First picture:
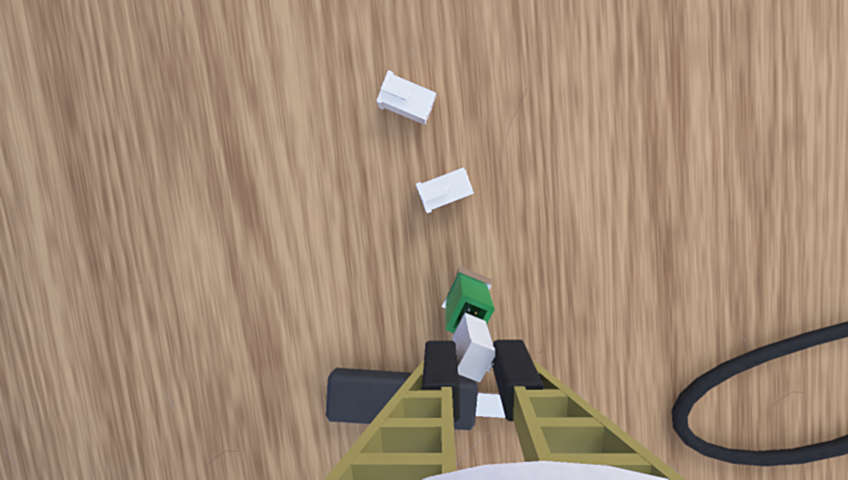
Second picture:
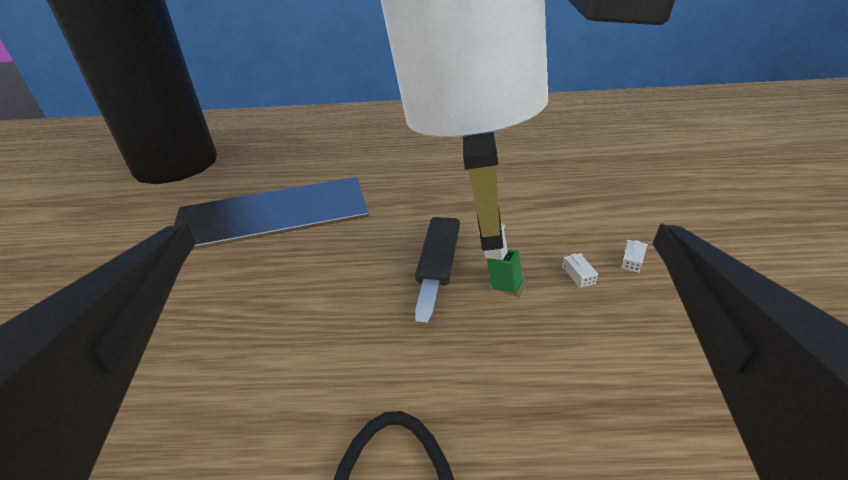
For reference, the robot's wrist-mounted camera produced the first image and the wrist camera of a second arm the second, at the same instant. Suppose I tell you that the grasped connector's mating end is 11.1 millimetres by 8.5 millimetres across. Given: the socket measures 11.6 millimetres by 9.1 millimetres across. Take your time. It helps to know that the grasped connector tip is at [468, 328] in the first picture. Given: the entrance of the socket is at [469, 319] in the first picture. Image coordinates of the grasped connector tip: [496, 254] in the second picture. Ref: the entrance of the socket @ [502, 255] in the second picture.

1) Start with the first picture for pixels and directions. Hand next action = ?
Swing the grasped connector's back end 2.3° left, pivoting on its tip. Move the grasped connector 1.0 mm right and 3.6 mm towards the camera. Then slide it straight in.

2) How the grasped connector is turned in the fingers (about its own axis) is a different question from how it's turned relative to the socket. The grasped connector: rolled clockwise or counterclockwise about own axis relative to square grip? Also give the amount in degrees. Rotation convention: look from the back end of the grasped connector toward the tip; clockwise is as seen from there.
clockwise, 26.2°
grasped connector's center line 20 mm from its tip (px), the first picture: [475, 361]
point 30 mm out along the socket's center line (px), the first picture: [477, 368]
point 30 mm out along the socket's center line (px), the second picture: [496, 212]
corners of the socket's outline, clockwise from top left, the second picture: [496, 250], [514, 252], [509, 261], [491, 258]
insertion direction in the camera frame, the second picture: [0.21, 0.83, 0.52]
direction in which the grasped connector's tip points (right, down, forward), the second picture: [0.24, 0.80, 0.55]
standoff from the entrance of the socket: 0.7 mm
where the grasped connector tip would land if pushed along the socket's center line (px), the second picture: [496, 255]
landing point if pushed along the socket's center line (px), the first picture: [468, 327]

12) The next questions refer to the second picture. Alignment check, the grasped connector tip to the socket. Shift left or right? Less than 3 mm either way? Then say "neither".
right

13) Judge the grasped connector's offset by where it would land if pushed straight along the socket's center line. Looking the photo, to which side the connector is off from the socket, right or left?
Left
